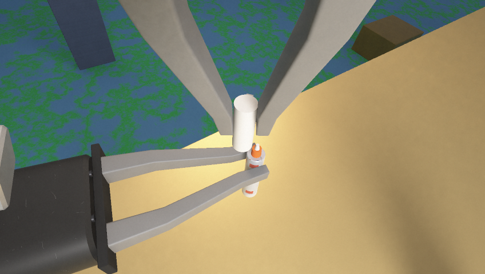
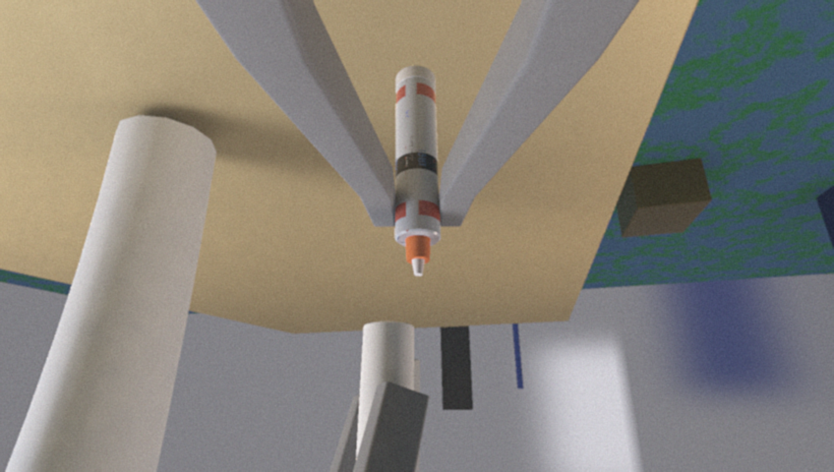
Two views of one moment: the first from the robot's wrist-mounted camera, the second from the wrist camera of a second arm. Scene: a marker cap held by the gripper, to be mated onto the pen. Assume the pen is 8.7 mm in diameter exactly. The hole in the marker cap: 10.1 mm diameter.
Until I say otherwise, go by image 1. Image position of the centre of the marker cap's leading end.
(242, 143)

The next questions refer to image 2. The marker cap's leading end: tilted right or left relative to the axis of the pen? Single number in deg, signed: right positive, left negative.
1

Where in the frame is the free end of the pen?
(418, 274)

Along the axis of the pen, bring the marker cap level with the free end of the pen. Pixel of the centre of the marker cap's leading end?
(389, 256)

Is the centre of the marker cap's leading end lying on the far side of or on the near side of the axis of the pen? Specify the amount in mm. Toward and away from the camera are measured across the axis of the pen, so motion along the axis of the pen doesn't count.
17.5 mm to the near side

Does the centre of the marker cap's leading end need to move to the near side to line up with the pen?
no

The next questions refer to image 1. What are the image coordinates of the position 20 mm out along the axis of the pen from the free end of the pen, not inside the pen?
(260, 129)

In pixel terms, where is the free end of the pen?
(257, 144)

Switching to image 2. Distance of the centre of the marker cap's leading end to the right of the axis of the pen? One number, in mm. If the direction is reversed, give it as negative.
-8.9

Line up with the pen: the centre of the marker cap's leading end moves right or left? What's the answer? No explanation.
right

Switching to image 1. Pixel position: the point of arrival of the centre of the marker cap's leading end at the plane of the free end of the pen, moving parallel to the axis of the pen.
(240, 159)

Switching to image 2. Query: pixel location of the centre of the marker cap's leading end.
(389, 326)

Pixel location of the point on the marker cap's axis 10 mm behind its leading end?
(387, 363)

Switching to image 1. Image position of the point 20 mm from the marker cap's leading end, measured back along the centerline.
(243, 126)

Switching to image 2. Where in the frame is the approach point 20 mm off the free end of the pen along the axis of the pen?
(419, 335)

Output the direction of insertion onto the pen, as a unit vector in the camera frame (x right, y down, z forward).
[-0.01, -0.92, 0.40]

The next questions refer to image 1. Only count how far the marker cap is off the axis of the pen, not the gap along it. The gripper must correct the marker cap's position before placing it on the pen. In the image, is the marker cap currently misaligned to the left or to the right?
To the left
